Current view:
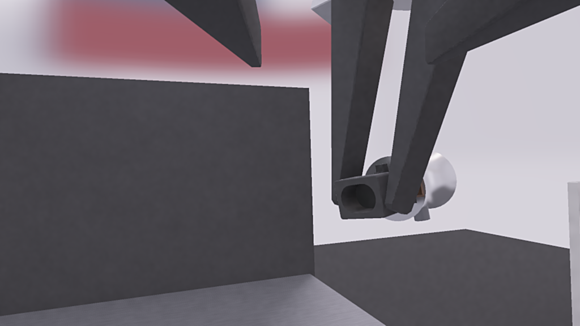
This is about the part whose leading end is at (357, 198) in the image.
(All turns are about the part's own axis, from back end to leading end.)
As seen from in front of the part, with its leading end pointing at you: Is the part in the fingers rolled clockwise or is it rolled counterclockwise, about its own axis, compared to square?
Counterclockwise
